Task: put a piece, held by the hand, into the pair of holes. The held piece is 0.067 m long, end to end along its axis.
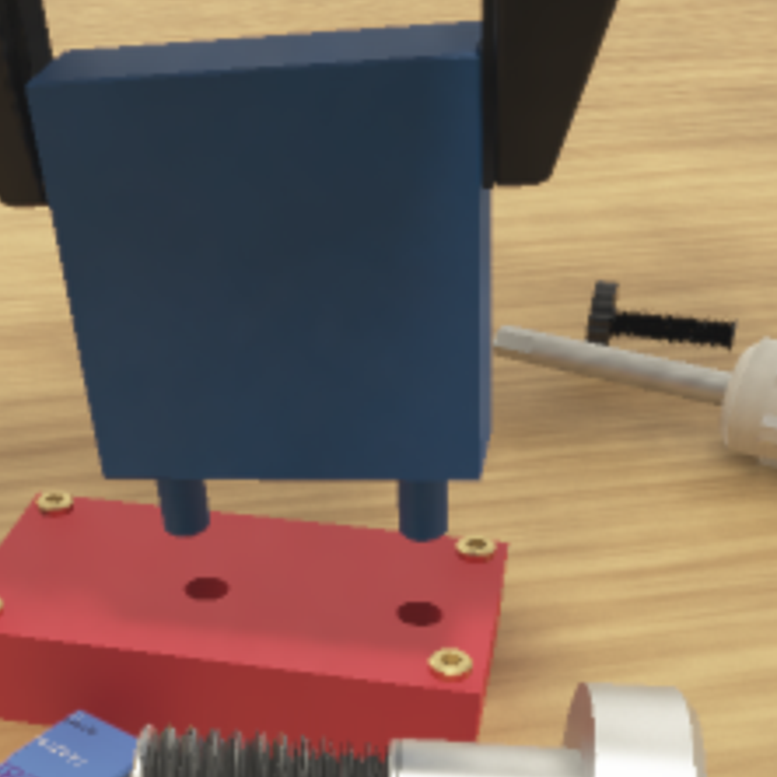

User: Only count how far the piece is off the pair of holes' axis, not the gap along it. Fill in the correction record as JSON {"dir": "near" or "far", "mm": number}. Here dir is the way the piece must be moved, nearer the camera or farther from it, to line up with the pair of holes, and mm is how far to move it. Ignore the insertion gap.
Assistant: {"dir": "far", "mm": 14.5}
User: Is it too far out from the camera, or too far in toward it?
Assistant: Too far in toward the camera, 14.5 mm.
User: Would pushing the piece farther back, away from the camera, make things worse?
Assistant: No
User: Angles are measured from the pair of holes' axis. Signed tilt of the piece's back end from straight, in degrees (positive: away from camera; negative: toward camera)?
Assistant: -2°
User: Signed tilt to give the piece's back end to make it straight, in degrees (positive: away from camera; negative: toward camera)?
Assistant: +2°
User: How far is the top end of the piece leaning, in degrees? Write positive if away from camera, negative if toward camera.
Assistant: -2°
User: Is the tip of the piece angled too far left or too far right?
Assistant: Too far right
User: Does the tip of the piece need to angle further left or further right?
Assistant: Further left
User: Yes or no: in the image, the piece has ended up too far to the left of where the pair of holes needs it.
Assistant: Yes
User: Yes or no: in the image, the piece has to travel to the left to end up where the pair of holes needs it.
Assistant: No
